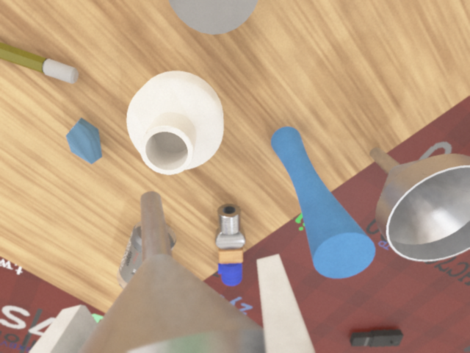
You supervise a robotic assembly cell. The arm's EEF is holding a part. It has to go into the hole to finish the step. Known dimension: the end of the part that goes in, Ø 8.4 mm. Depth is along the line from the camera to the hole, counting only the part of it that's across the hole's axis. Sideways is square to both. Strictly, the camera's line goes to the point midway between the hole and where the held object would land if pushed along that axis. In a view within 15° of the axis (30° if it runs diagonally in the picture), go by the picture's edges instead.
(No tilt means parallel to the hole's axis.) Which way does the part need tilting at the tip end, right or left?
Right
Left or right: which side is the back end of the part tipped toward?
Right
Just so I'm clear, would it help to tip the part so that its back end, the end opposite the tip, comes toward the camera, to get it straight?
Yes
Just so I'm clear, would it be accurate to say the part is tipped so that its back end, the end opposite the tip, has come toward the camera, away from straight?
No
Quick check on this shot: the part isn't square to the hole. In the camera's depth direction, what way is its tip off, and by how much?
Toward the camera, 8°
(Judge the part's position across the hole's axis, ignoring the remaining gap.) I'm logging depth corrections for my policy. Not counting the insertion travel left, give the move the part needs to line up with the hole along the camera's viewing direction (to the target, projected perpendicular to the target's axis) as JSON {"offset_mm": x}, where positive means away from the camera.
{"offset_mm": -5}
